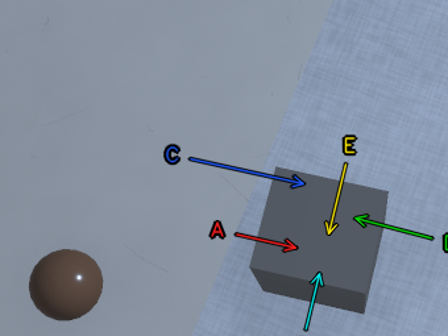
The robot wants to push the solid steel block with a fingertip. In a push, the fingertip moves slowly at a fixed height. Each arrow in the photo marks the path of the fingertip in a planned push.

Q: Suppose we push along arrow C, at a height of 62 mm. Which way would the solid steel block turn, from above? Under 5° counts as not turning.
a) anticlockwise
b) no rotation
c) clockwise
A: c
